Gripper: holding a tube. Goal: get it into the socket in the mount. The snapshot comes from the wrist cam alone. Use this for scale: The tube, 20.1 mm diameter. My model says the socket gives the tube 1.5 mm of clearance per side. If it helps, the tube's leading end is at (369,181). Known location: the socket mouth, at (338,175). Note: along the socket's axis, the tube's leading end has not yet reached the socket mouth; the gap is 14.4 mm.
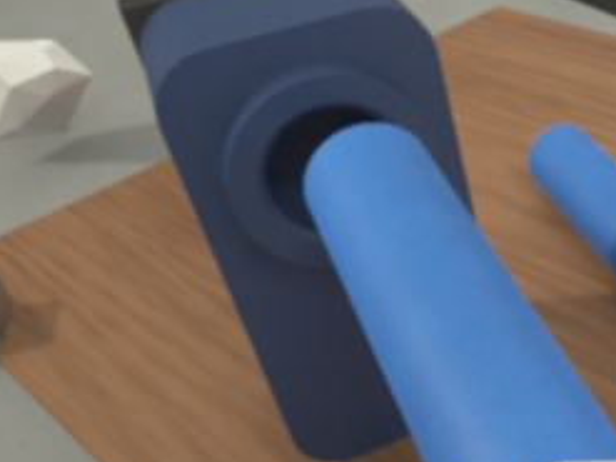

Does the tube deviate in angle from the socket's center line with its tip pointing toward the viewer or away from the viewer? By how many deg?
Toward, 4°
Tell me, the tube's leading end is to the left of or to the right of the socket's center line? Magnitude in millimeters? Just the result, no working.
Right, 3.8 mm
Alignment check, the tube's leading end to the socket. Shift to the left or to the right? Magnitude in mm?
Left, 3.8 mm
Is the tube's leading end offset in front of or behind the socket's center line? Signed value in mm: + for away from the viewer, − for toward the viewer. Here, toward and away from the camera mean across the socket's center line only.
-4.1
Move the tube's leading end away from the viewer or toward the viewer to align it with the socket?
Away
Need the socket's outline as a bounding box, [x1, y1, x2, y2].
[267, 111, 405, 236]
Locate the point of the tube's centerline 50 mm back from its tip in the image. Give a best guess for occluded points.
(480,378)
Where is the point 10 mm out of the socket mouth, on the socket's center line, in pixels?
(353,201)
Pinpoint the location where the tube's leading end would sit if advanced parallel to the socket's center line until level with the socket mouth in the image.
(348,145)
